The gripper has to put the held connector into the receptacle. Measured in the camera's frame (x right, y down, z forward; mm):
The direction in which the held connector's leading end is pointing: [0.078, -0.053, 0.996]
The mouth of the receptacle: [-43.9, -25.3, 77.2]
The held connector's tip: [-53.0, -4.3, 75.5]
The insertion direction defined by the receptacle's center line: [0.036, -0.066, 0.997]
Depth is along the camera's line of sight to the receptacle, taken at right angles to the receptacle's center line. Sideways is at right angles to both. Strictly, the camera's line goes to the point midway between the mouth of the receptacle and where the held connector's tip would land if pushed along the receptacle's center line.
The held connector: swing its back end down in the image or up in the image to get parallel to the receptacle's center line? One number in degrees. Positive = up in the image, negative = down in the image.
0

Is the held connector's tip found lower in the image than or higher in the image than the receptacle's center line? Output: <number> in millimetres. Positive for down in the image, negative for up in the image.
22.2

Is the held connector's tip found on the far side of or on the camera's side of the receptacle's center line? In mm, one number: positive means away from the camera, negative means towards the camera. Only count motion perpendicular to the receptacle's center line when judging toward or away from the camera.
4.9

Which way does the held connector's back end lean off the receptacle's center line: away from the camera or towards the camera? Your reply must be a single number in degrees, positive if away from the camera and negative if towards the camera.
3
